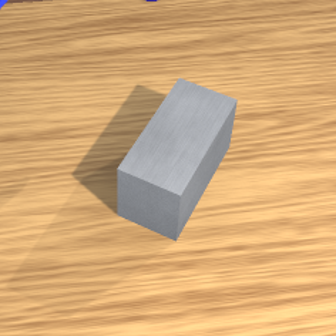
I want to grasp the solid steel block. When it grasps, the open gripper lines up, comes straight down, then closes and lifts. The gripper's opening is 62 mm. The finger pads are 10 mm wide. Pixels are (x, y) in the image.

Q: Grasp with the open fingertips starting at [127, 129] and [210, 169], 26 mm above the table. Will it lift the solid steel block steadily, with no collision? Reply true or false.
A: true
